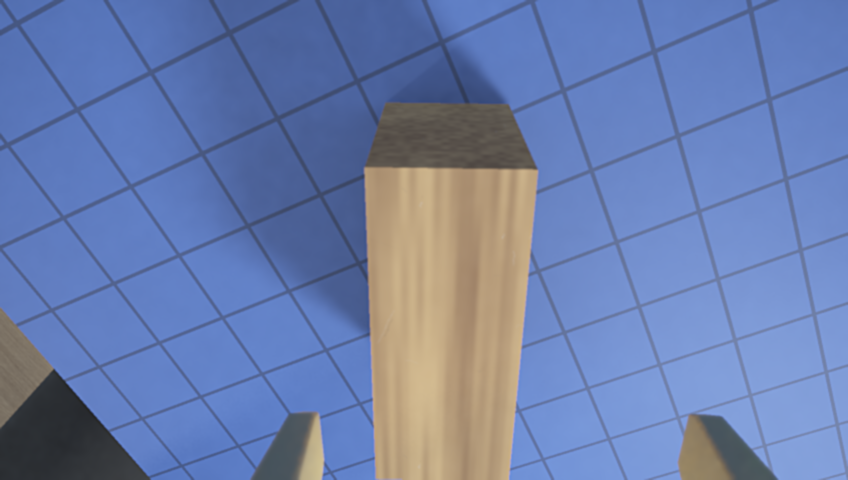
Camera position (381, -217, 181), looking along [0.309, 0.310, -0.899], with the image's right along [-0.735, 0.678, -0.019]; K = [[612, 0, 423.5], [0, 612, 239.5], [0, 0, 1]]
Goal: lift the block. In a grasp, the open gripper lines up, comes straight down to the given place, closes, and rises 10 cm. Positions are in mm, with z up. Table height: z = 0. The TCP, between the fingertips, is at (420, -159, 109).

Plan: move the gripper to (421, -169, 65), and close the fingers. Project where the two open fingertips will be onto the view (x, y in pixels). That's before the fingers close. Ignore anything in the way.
(319, 263) and (579, 264)

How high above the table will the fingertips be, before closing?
65 mm

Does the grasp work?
No
